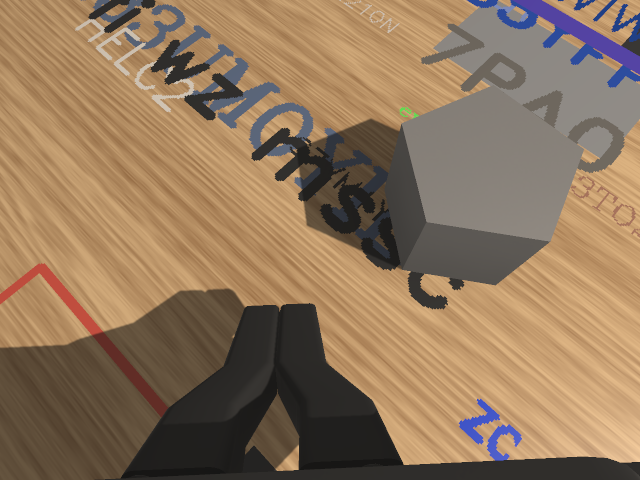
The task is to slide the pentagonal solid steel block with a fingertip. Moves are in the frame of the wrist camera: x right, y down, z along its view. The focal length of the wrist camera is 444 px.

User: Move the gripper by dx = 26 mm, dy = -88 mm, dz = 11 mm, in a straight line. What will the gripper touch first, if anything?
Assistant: Nothing

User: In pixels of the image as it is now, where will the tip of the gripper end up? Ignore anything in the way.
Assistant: [373, 12]

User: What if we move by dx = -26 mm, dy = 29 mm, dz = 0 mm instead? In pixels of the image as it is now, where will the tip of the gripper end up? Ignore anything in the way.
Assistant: [181, 430]

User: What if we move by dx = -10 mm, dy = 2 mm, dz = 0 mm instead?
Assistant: [242, 327]

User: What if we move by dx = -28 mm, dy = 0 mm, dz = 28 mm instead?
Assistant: [203, 305]

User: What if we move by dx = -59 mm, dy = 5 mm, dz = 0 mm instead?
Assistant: [58, 339]
